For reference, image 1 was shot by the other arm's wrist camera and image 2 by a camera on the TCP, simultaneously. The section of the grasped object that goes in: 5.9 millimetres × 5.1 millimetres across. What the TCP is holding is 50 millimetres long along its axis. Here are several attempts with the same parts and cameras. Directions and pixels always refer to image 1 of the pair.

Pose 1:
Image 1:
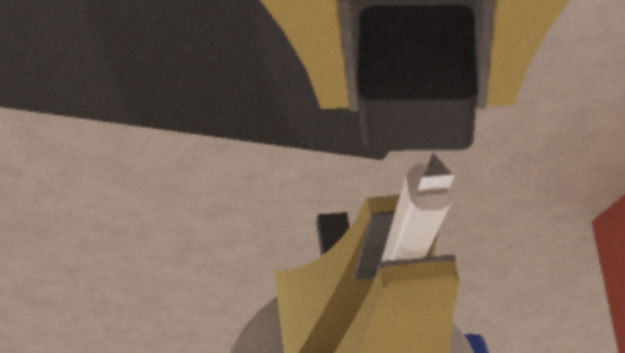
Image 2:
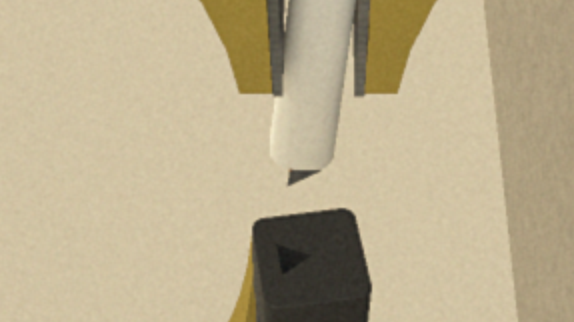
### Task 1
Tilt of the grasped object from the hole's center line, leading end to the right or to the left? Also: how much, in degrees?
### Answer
9 deg right

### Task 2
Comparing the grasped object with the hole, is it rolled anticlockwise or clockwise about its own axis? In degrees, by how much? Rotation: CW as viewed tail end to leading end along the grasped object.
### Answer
10 deg clockwise

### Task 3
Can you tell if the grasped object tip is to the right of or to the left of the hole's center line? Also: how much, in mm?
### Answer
3.2 mm right

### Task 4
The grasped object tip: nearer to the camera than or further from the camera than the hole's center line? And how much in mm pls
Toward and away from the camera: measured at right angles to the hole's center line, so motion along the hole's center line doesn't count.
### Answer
1.7 mm further

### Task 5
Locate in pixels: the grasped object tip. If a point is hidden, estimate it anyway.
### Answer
(436, 168)

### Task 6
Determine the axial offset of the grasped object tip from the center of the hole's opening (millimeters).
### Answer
18.7

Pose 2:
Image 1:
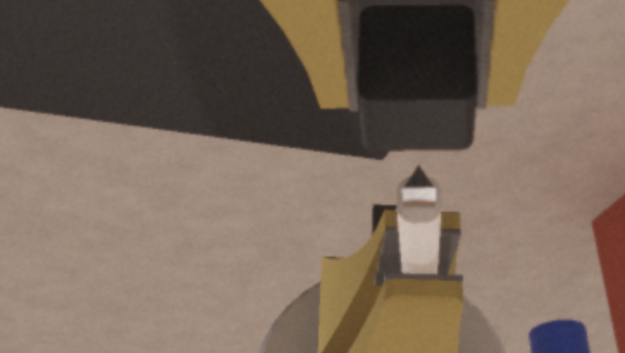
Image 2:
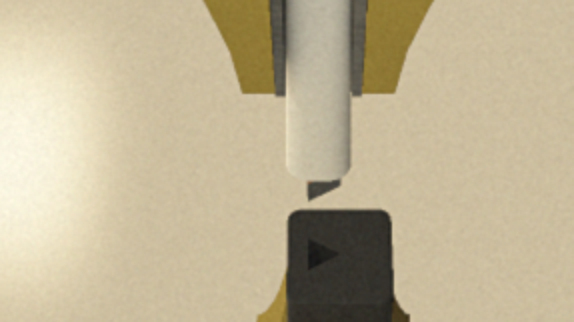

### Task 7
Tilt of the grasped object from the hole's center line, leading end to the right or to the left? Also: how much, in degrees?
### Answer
0 deg

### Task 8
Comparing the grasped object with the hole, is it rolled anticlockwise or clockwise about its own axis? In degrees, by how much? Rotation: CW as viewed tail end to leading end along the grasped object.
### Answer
0 deg

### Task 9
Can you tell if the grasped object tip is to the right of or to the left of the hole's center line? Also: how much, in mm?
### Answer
0.0 mm

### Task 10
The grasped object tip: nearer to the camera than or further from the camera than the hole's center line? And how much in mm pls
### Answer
0.0 mm

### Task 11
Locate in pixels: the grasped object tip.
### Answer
(418, 180)

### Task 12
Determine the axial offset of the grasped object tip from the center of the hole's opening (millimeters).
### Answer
20.1

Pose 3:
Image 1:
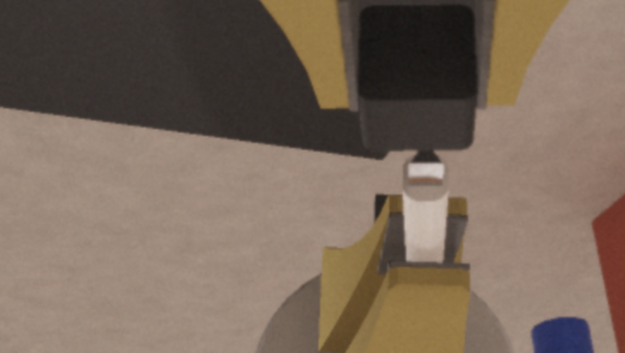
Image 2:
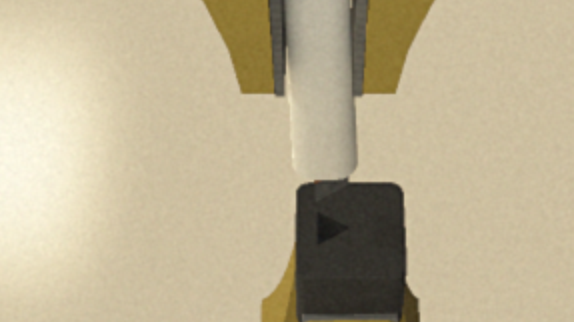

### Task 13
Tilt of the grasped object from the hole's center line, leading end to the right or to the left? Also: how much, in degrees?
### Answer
0 deg

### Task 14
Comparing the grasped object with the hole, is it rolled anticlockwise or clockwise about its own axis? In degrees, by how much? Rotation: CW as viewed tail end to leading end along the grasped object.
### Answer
0 deg

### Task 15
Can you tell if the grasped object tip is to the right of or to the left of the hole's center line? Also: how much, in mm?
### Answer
1.2 mm right

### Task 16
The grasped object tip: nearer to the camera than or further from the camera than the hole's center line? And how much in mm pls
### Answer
0.3 mm nearer

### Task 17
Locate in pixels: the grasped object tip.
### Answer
(425, 155)

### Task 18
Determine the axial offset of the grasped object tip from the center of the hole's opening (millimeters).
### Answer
10.4

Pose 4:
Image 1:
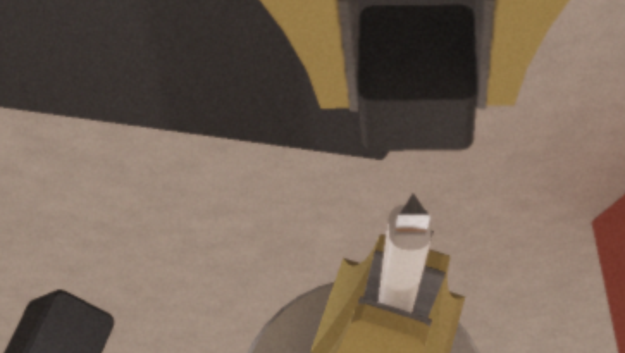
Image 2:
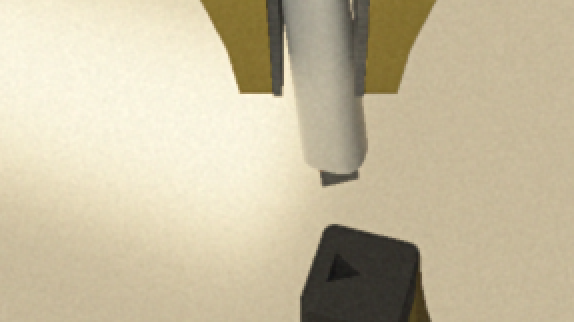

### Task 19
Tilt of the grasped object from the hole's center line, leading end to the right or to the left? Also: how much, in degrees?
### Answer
6 deg right

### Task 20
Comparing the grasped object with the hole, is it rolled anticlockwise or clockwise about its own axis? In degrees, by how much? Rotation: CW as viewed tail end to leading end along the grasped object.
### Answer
1 deg clockwise

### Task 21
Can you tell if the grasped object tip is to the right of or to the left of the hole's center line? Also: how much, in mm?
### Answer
1.0 mm left

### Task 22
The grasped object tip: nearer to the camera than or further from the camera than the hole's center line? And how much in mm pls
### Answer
0.7 mm nearer

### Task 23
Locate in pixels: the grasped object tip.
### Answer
(413, 207)

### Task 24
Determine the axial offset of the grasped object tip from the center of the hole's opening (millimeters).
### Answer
29.7

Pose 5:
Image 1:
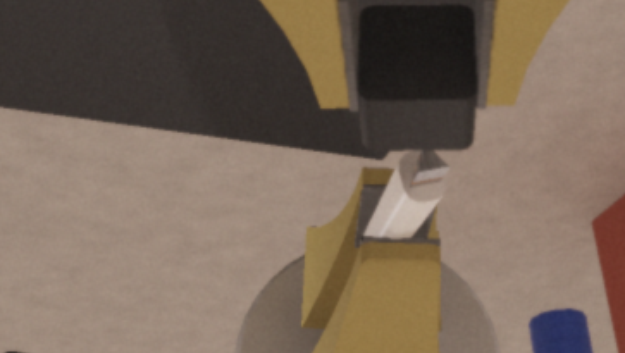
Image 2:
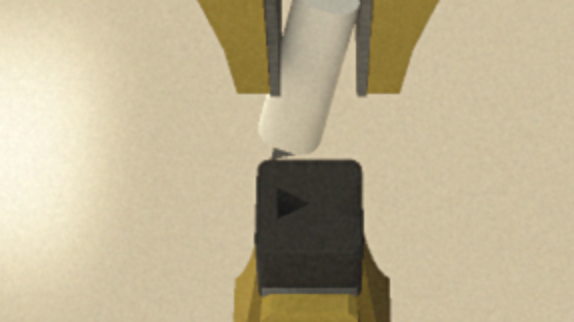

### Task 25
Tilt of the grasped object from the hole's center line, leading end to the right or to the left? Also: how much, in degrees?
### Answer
12 deg right

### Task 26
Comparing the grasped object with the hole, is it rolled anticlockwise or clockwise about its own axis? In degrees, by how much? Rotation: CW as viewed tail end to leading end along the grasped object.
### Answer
16 deg clockwise

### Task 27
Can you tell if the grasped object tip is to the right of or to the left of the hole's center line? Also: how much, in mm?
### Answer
2.3 mm right

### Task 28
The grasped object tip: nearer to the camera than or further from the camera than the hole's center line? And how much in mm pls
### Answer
0.0 mm

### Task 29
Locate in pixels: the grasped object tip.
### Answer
(431, 160)

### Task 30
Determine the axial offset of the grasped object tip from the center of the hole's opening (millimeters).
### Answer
12.9

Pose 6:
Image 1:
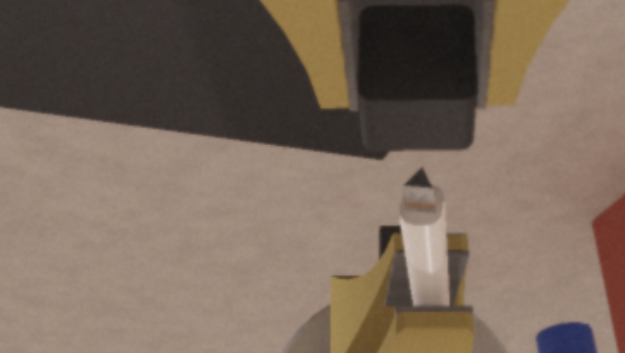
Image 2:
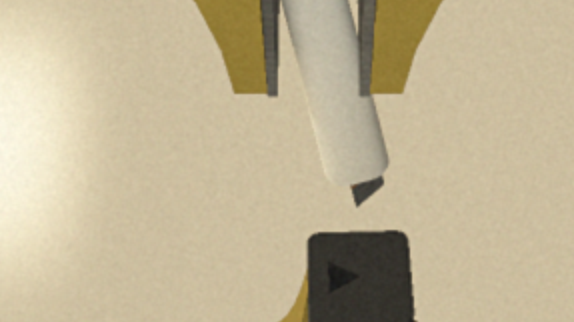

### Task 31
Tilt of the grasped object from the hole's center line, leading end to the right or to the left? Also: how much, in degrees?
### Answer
3 deg left

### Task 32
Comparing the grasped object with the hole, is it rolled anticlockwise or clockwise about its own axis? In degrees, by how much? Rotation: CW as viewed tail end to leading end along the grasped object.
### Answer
10 deg anticlockwise

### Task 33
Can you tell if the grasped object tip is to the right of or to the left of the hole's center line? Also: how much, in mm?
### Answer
0.1 mm right

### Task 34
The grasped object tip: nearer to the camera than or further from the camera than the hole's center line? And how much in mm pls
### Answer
3.4 mm further

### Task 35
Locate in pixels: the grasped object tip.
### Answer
(419, 180)

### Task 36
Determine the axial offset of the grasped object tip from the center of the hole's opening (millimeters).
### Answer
26.6
